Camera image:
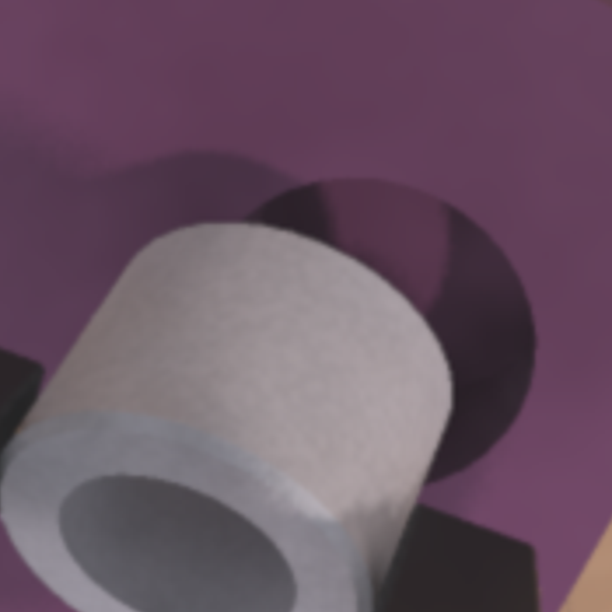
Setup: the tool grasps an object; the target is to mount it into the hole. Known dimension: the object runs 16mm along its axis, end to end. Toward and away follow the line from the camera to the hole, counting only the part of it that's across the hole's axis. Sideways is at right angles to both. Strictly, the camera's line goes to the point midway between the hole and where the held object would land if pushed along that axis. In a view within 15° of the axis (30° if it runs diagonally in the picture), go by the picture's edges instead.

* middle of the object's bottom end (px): [282, 357]
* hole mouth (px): [365, 339]
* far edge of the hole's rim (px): [293, 469]
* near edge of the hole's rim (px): [443, 200]
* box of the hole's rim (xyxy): [198, 178, 535, 490]
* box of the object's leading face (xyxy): [117, 224, 450, 475]
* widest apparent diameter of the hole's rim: 343 px
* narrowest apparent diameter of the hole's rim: 305 px
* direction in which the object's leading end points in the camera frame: [0.22, -0.60, 0.77]
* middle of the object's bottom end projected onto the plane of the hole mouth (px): [305, 320]
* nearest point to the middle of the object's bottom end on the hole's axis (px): [346, 378]
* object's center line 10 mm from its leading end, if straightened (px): [236, 433]
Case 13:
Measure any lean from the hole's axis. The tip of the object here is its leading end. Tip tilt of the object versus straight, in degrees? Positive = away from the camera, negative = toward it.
-22°
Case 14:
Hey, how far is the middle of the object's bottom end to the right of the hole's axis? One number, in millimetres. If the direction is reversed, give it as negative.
-4.3
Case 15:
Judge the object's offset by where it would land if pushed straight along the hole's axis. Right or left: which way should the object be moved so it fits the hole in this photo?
right
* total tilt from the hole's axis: 22°
